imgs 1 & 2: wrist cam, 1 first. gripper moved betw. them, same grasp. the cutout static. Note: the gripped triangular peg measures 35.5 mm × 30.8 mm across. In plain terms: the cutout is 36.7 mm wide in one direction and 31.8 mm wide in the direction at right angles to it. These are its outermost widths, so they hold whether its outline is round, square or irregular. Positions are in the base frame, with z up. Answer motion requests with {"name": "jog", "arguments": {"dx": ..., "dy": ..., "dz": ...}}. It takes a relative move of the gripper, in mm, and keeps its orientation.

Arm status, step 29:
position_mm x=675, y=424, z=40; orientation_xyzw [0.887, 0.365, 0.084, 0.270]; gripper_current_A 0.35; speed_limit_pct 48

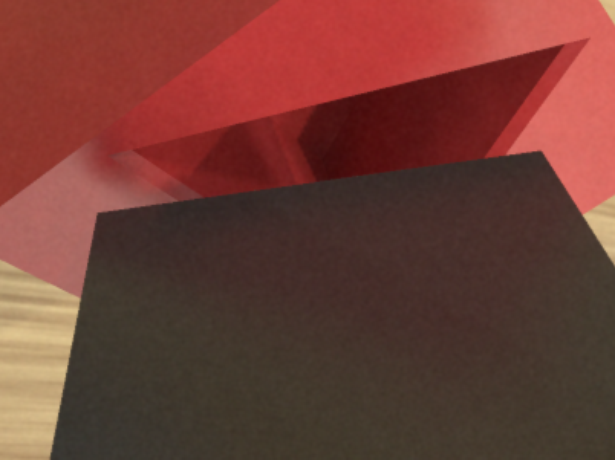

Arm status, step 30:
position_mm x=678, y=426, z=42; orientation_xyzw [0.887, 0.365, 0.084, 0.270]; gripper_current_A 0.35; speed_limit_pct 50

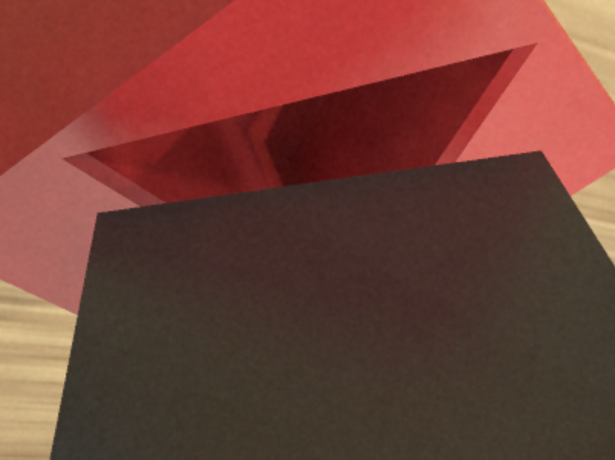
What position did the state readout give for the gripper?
x=678, y=426, z=42
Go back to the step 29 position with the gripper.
{"name": "jog", "arguments": {"dx": -3, "dy": -2, "dz": -2}}
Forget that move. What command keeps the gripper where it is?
{"name": "jog", "arguments": {"dx": 0, "dy": 0, "dz": 0}}
